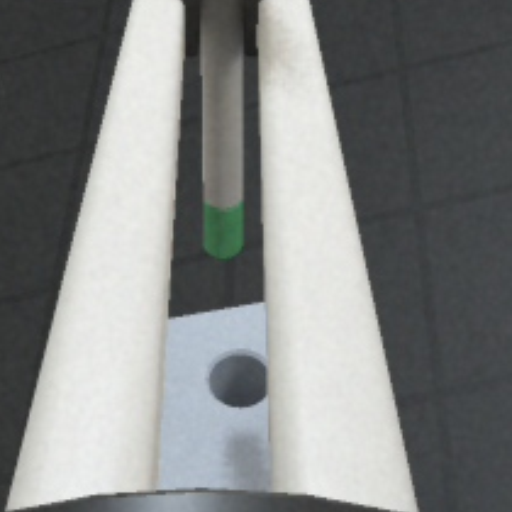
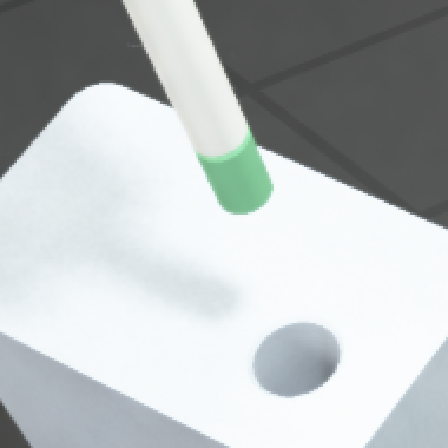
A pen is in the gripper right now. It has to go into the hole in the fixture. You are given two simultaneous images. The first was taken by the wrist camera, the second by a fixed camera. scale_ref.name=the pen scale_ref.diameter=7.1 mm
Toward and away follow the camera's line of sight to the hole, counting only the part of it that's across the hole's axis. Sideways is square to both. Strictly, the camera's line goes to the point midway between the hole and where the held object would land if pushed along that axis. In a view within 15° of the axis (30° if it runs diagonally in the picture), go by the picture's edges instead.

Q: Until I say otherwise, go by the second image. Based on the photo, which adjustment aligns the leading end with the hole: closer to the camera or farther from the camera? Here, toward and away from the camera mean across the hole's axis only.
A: Closer
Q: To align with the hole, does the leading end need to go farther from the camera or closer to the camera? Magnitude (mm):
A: Closer, 0.9 mm
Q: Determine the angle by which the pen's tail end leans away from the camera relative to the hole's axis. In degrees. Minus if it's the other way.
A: 0
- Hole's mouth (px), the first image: [239, 377]
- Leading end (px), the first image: [223, 247]
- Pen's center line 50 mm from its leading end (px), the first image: [222, 17]
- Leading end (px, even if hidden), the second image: [247, 196]
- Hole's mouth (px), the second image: [295, 356]
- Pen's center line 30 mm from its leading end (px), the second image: [173, 34]
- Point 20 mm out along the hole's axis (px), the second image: [253, 268]
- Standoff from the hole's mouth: 31.9 mm
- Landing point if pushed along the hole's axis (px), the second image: [313, 342]
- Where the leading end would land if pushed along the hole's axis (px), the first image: [223, 376]
